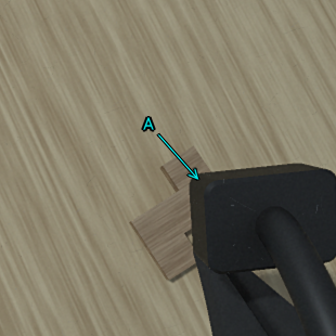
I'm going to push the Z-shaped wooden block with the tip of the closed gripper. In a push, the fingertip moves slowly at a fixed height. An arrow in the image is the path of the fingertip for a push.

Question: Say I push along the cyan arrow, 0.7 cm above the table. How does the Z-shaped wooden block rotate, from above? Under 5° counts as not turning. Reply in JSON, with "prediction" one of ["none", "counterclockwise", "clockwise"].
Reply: {"prediction": "clockwise"}
